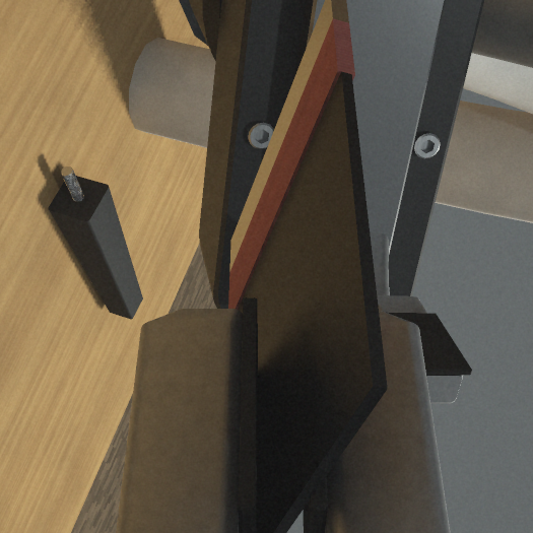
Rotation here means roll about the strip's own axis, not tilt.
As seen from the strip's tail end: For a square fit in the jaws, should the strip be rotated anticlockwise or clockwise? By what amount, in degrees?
Anticlockwise, 17°

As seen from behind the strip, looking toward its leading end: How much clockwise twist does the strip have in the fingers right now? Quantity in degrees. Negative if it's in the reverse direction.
17
